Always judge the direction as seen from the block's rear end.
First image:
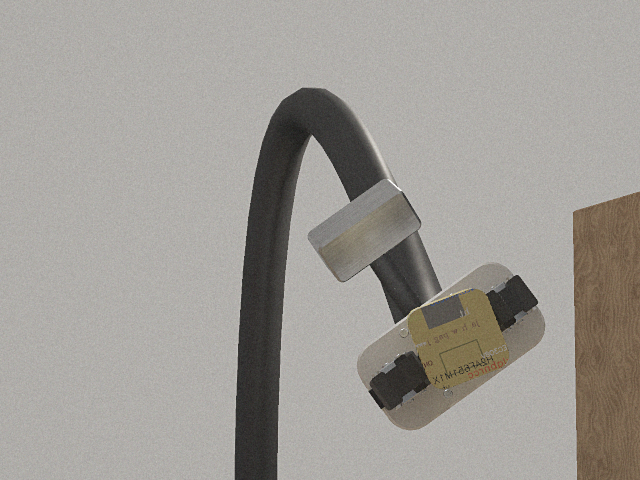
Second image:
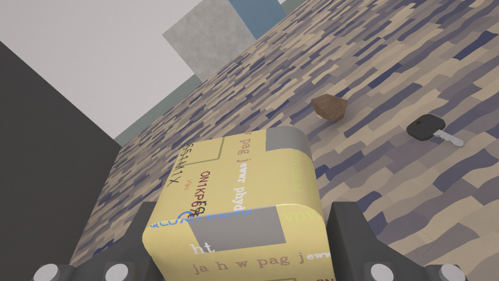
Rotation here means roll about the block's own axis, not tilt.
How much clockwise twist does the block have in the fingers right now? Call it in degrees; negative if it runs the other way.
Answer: -14.5
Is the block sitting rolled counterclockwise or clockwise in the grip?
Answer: Counterclockwise
